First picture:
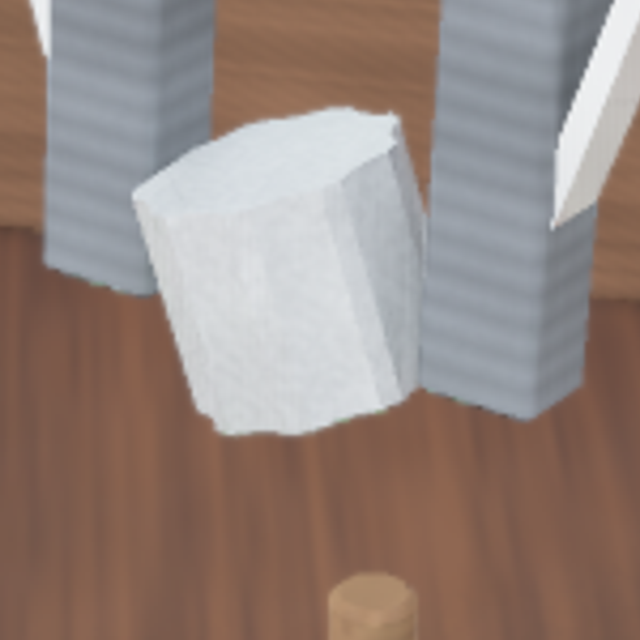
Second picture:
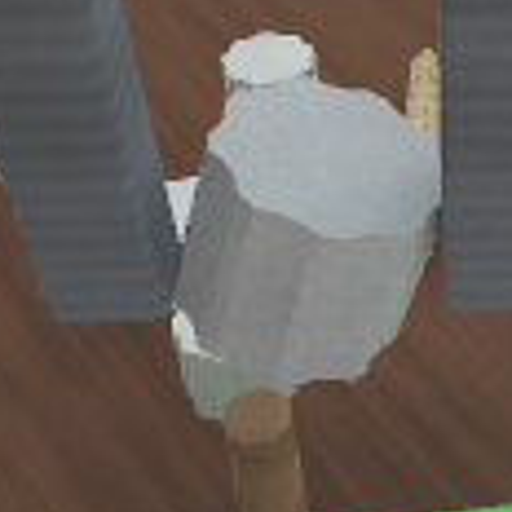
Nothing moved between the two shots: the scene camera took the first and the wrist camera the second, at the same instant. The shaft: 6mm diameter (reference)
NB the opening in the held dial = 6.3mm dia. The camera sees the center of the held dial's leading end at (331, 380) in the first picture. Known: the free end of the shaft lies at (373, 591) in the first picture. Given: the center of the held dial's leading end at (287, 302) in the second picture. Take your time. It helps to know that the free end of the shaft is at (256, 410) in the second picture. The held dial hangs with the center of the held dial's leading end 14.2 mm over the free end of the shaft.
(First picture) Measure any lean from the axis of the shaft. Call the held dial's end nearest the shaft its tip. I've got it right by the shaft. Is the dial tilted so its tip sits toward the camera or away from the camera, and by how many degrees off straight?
Tip toward the camera, 8.7°

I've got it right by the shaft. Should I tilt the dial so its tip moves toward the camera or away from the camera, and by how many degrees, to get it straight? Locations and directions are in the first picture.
Tip away from the camera, 8.7°

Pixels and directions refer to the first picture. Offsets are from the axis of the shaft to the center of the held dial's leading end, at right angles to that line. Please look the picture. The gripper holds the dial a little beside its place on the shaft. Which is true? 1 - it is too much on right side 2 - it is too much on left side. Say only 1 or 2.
2

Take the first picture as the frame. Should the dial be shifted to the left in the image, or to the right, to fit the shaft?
It should be shifted to the right.

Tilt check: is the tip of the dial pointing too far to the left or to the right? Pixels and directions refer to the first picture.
right

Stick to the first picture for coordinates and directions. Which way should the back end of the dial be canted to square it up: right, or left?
It should be canted right.

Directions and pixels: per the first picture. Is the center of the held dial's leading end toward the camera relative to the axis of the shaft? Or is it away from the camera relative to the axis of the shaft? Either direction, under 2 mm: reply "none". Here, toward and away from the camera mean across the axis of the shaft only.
Away

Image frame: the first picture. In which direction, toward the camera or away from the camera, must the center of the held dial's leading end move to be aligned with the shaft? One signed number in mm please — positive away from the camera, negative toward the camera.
-3.0
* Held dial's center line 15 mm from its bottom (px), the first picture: (269, 167)
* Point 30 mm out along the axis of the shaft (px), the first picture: (382, 186)
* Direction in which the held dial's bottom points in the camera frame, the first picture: [0.23, 0.88, 0.41]
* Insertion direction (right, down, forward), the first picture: [-0.06, 0.84, 0.54]
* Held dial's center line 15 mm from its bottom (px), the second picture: (333, 158)
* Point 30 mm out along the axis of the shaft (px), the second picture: (206, 139)
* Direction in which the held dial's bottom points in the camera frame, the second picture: [-0.34, 0.75, 0.57]
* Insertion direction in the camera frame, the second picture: [-0.03, 0.77, 0.64]
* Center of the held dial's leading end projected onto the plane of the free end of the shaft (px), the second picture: (304, 417)
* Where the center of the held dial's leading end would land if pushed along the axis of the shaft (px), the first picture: (328, 566)
